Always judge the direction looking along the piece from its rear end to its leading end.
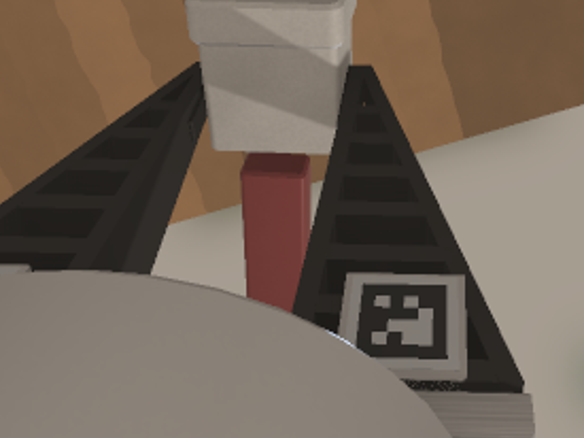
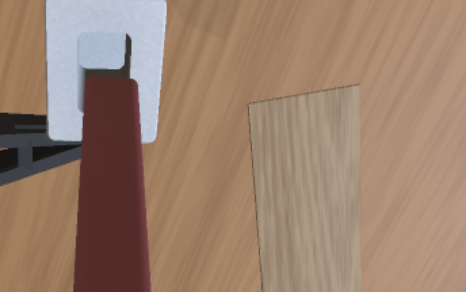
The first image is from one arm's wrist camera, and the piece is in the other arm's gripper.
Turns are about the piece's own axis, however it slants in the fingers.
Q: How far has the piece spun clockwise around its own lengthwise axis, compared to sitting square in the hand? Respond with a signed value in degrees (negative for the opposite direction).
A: 3
